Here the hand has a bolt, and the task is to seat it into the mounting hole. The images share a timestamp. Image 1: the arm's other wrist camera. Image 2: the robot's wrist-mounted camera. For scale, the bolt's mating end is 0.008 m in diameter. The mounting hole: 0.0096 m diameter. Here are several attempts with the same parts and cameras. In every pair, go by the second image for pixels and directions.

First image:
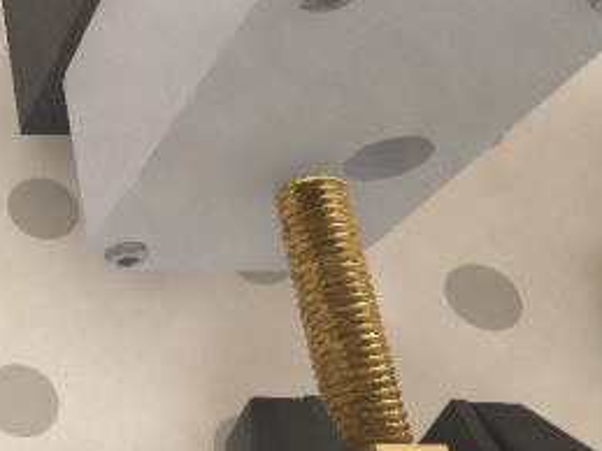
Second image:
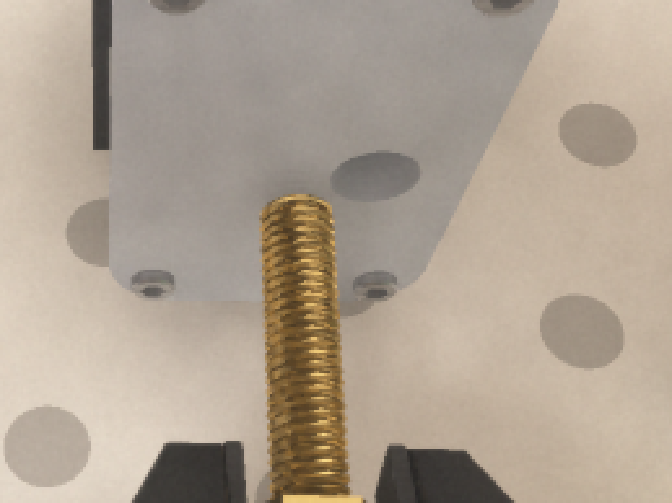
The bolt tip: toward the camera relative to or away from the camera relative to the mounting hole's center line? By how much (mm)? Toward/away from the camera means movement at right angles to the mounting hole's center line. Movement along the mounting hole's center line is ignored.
away, 2 mm

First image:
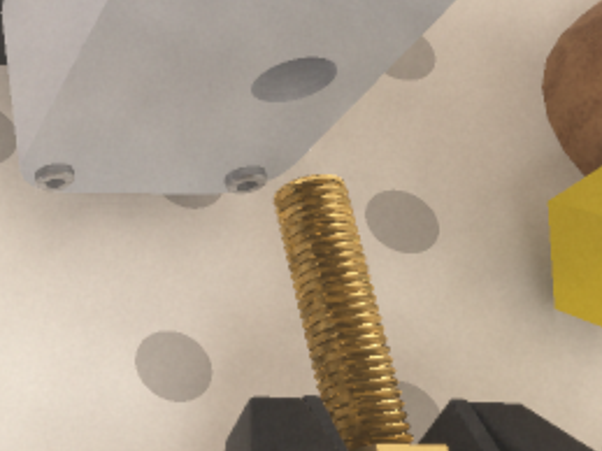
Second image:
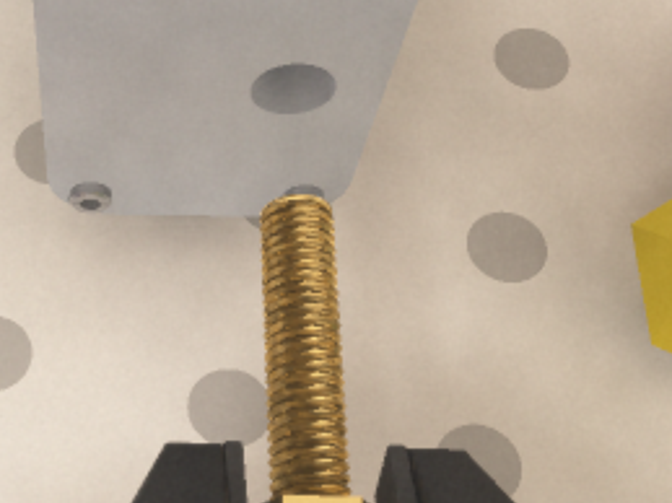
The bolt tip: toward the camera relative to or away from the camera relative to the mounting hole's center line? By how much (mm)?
away, 2 mm
